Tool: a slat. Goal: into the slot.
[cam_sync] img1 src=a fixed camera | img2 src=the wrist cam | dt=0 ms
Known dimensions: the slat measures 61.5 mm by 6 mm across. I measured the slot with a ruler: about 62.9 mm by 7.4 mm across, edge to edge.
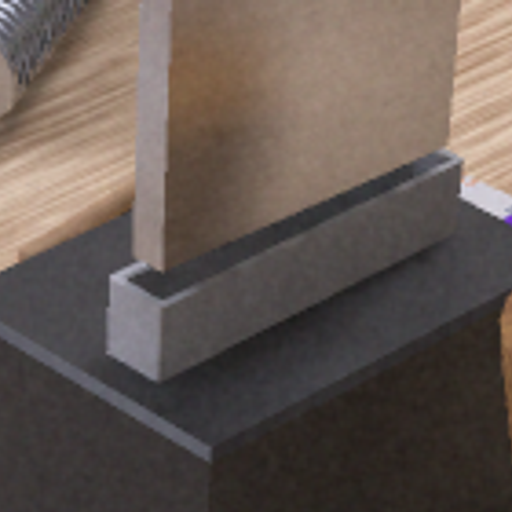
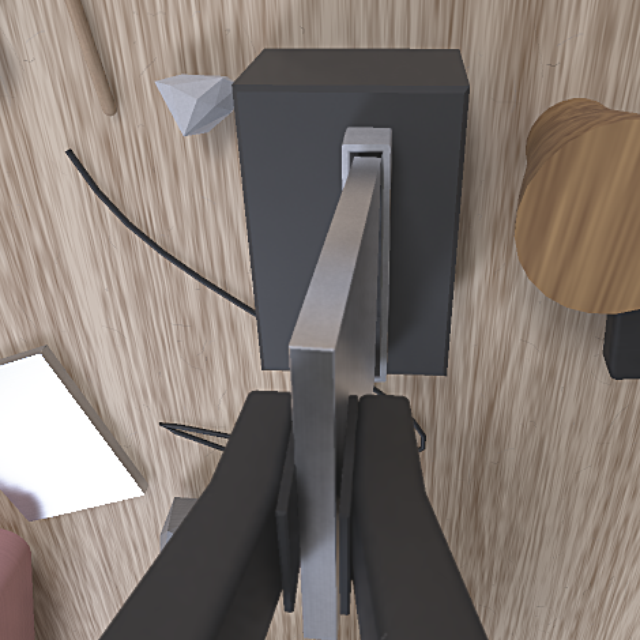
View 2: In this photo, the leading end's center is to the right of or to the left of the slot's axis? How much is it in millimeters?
Left, 0.1 mm
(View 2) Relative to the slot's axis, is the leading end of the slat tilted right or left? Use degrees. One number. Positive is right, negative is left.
2
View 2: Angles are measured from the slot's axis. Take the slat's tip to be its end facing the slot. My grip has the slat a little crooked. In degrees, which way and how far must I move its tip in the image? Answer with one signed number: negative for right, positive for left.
2°
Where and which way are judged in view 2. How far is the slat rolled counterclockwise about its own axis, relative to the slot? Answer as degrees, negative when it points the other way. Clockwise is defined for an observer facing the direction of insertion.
-1
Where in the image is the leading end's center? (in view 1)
[295, 200]
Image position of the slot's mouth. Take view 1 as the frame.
[292, 216]
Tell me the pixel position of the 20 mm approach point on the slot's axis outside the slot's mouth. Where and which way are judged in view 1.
[302, 96]
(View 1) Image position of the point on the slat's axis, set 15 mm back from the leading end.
[301, 108]
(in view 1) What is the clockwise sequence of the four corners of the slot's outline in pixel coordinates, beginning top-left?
[125, 277], [413, 140], [449, 158], [162, 298]
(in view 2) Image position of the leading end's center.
[365, 279]
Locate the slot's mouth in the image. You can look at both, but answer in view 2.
[366, 275]
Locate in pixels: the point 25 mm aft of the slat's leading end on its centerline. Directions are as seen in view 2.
[354, 332]
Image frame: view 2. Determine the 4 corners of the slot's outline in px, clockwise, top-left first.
[349, 152], [382, 152], [379, 376], [352, 375]
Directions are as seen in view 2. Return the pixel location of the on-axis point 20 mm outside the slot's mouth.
[361, 317]
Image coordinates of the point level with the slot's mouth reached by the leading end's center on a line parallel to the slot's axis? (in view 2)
[366, 274]
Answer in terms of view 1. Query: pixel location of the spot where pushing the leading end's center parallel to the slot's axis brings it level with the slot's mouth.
[294, 215]
